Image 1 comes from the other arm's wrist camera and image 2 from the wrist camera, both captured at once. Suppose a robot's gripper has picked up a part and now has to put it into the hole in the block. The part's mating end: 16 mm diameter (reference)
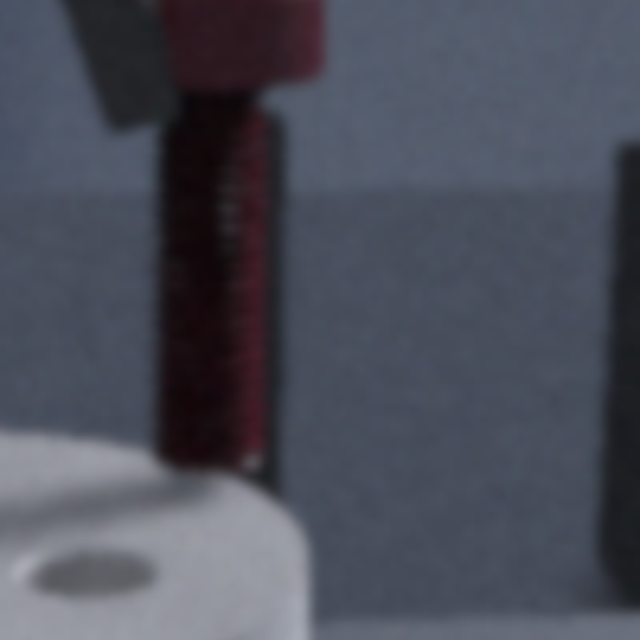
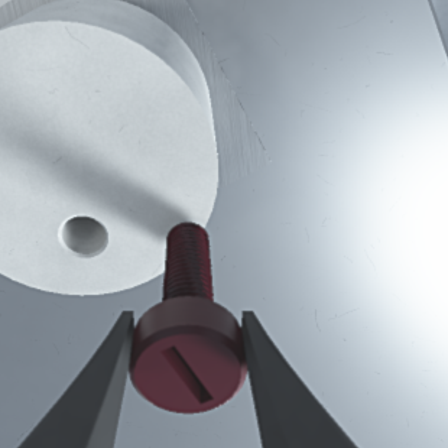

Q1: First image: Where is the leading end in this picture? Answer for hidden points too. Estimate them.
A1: x=206, y=459

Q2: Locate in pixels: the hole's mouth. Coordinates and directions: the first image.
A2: x=86, y=571

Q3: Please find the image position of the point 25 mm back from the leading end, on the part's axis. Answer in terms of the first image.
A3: x=207, y=283

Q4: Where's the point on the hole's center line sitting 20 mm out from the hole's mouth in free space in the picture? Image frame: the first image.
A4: x=85, y=417

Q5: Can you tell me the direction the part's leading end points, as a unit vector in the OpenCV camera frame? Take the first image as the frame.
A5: [-0.01, 0.96, 0.27]

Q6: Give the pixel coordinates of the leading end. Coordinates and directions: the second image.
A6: x=187, y=239

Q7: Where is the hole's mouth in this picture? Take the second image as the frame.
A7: x=83, y=236

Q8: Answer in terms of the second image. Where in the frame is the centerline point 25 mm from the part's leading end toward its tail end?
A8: x=187, y=280

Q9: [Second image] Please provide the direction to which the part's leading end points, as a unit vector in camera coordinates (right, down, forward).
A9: [0.00, -0.46, 0.89]

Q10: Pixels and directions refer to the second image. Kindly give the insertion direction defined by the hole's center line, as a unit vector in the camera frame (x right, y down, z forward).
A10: [0.00, -0.46, 0.89]

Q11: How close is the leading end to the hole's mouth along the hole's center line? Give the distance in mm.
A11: 3.5 mm

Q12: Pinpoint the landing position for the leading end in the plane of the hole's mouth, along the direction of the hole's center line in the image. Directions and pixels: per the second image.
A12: x=187, y=234

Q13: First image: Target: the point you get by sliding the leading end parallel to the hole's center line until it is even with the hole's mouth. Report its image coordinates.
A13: x=206, y=483

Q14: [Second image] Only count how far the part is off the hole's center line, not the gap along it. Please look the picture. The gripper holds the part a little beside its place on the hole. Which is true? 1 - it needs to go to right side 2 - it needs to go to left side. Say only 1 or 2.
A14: 2

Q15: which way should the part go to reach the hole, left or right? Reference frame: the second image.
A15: left

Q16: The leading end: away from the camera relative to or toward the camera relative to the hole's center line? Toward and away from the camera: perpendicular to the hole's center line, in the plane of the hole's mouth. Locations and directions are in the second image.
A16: Toward

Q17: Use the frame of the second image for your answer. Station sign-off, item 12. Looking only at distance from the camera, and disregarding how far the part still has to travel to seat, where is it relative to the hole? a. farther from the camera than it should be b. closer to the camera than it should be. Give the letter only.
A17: b

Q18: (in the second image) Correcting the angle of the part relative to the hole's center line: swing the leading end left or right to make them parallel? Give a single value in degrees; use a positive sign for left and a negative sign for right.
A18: 0
